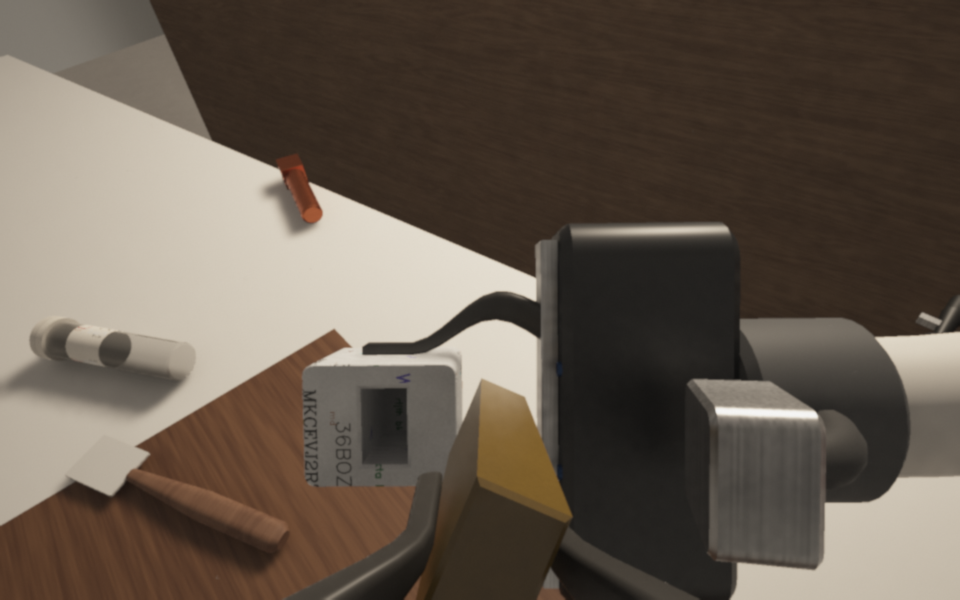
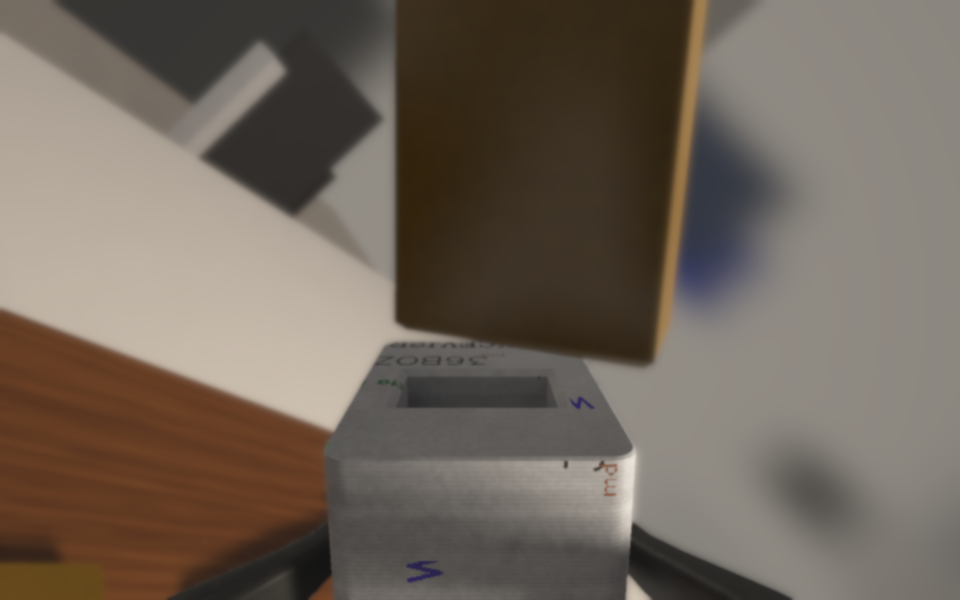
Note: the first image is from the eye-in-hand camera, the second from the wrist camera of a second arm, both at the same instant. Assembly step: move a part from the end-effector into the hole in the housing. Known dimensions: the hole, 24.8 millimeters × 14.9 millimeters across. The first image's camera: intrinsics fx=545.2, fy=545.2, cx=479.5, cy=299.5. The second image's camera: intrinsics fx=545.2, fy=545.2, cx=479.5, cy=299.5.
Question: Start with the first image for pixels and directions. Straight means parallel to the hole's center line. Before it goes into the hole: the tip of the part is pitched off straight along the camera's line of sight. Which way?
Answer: Away from the lens
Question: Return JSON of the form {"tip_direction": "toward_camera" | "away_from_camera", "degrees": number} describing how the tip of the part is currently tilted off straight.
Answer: {"tip_direction": "away_from_camera", "degrees": 2}
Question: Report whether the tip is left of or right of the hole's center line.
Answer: right
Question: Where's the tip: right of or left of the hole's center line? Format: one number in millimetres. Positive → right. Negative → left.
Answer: +29.0
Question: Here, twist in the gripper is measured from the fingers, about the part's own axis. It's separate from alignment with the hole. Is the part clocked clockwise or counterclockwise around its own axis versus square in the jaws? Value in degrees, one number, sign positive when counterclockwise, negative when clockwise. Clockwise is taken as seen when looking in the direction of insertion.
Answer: -24
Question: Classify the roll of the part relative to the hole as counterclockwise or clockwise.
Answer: clockwise
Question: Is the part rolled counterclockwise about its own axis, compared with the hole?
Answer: no
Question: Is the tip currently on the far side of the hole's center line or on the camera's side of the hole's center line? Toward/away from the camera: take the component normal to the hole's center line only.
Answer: camera's side
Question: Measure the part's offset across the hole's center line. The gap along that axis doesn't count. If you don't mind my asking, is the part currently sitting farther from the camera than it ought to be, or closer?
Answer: closer
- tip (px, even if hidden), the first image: (487, 424)
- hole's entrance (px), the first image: (383, 427)
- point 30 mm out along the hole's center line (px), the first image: (362, 458)
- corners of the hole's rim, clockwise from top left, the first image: (359, 389), (406, 388), (407, 465), (361, 465)
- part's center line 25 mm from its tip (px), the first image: (487, 449)
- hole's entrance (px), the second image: (477, 386)
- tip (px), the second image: (535, 331)
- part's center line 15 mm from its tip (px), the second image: (545, 171)
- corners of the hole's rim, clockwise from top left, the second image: (406, 371), (547, 371), (559, 405), (393, 405)
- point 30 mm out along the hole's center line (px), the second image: (476, 199)
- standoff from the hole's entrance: 18.6 mm
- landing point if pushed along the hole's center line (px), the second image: (531, 504)
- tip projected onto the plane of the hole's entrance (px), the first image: (486, 408)
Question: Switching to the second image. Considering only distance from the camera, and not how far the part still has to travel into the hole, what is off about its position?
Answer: It is too close to the camera
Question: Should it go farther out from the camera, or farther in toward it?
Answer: Farther out from the camera, 32.8 mm.
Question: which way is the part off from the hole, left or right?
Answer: right
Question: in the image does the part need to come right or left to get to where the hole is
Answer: left
